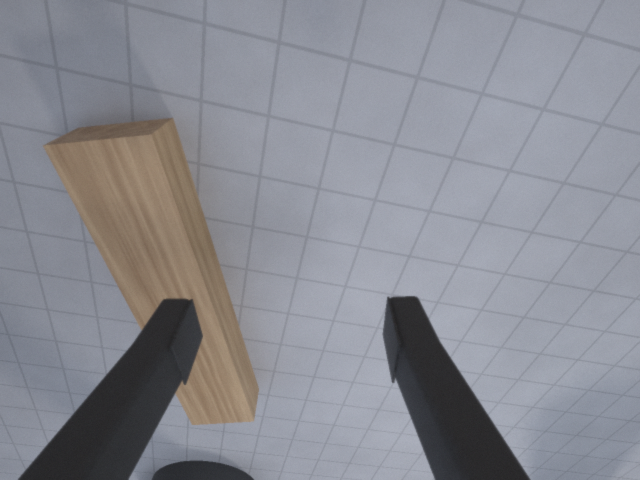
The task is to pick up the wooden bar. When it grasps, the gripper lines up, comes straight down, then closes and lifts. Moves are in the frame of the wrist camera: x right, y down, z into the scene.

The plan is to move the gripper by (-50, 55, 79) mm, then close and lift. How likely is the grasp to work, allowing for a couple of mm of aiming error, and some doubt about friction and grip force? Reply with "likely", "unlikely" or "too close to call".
too close to call

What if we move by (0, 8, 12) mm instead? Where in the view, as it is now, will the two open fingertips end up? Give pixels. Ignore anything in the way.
(210, 332) and (378, 330)

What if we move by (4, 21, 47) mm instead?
(242, 342) and (374, 340)
